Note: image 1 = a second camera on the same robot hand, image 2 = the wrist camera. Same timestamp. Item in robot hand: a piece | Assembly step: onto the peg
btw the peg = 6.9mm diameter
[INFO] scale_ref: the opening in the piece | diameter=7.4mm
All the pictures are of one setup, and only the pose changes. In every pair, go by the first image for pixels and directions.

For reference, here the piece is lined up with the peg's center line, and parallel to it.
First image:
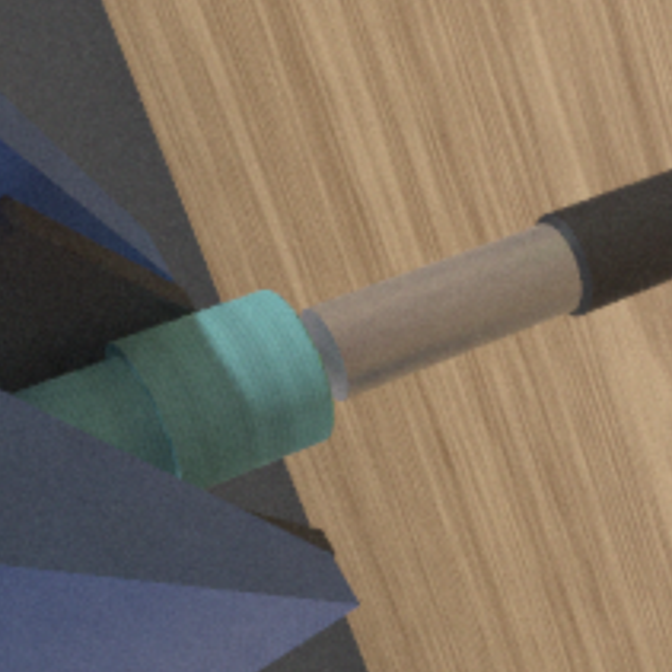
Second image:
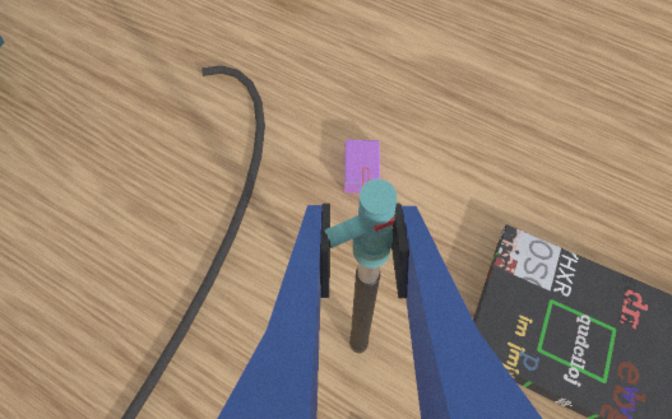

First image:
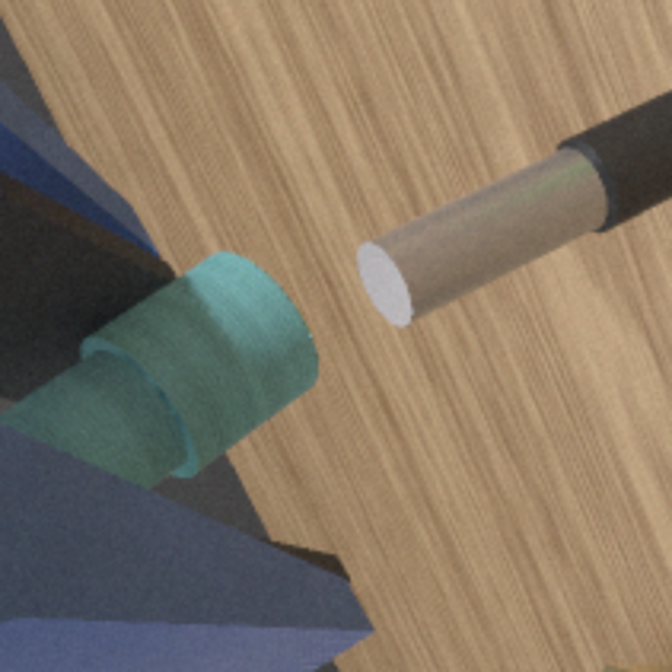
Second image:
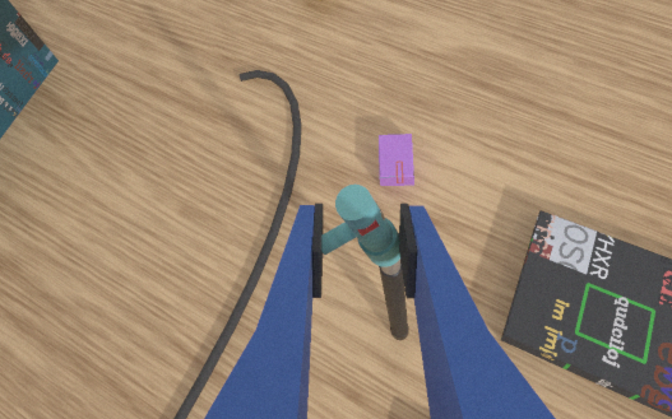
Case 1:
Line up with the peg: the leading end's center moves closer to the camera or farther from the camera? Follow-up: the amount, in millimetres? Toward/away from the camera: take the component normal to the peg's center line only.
4.4 mm farther
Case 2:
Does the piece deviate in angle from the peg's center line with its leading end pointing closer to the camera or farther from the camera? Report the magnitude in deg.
5 deg farther
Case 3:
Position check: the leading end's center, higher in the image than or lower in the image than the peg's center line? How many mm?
1.4 mm higher

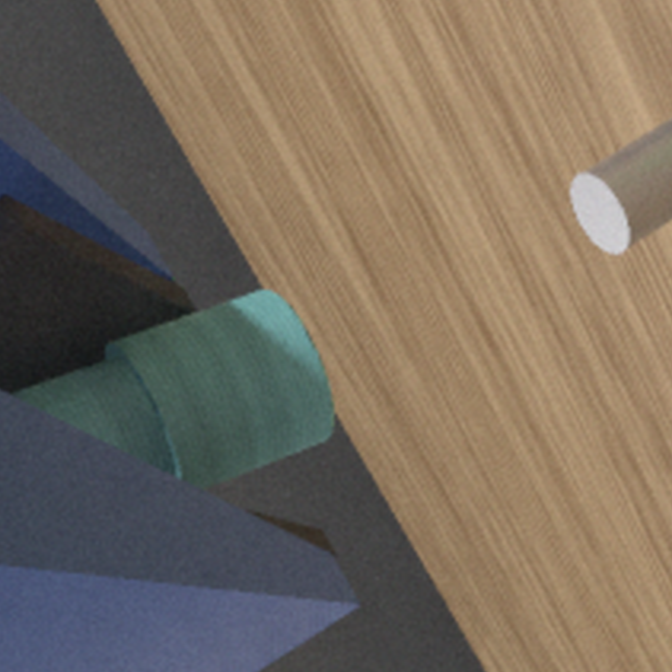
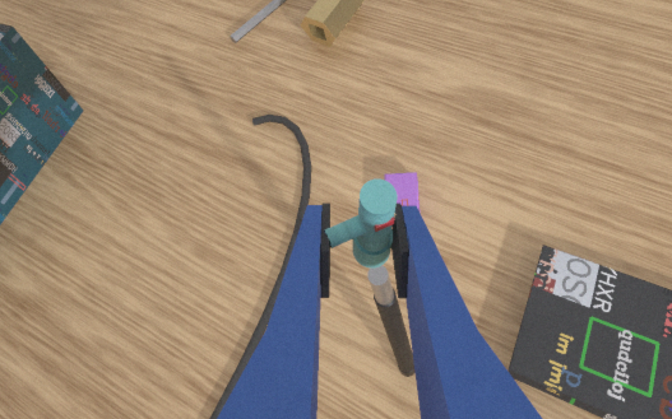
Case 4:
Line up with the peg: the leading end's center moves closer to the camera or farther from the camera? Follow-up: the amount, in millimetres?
2.5 mm farther
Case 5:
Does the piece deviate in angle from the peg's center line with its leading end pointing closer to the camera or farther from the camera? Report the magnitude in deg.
0 deg
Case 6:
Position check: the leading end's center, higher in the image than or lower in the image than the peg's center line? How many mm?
2.2 mm higher

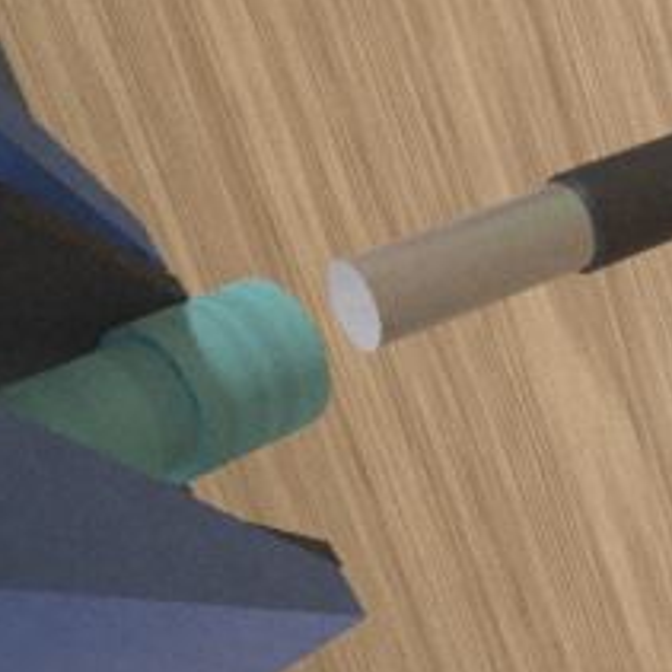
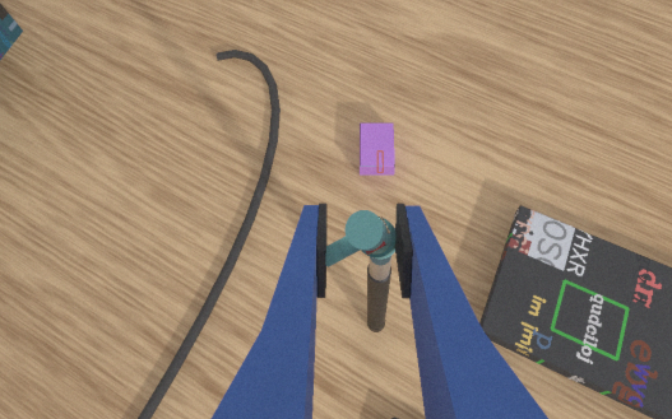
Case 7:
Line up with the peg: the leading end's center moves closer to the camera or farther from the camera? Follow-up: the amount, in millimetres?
2.4 mm closer
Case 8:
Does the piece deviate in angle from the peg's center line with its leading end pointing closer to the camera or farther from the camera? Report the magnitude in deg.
14 deg farther
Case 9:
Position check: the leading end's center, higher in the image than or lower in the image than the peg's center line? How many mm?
1.1 mm lower

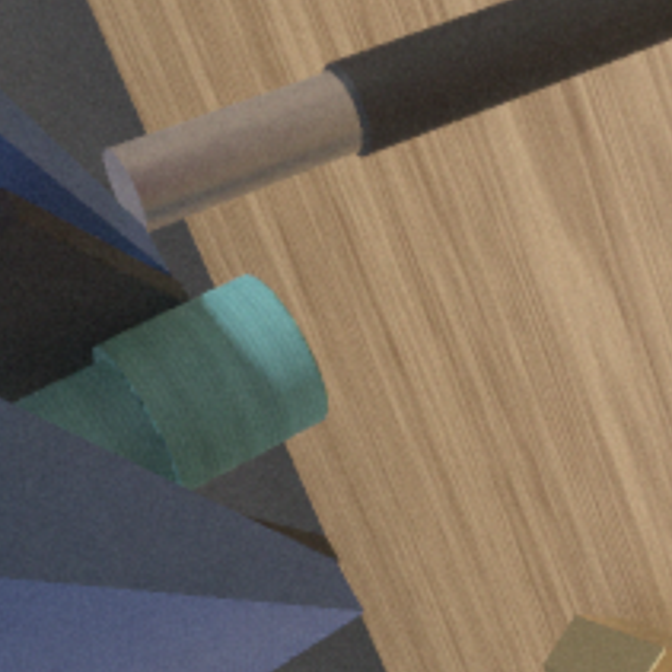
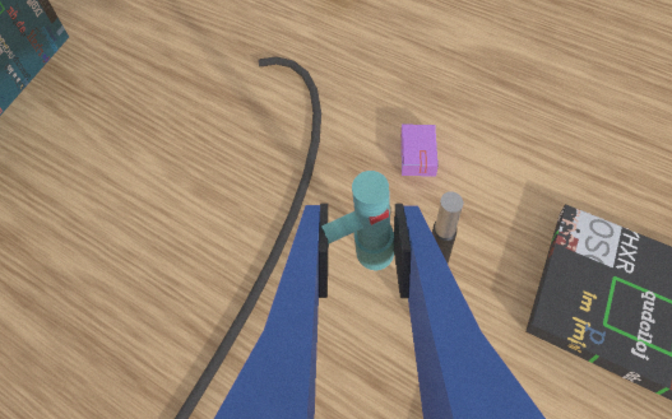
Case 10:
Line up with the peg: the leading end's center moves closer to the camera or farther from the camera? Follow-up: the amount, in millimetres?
24.9 mm farther
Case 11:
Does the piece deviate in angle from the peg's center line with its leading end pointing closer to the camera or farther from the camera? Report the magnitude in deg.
1 deg closer
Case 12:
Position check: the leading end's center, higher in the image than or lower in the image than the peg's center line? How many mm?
14.4 mm lower
